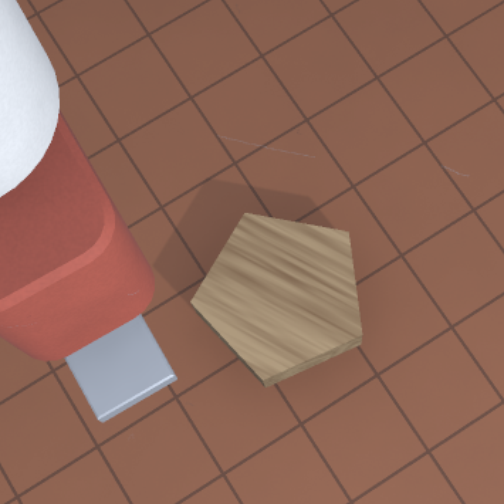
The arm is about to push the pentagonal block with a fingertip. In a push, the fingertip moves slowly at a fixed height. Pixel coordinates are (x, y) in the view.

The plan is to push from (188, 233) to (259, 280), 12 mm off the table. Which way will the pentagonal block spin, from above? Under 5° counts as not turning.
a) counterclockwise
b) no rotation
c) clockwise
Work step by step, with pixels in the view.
In the view, it goes mostly right.
The center of mass is at (282, 297).
The push's line passes through the center of mass.
Pushing right, through the center of mass, slides it with almost no turn.
Answer: b
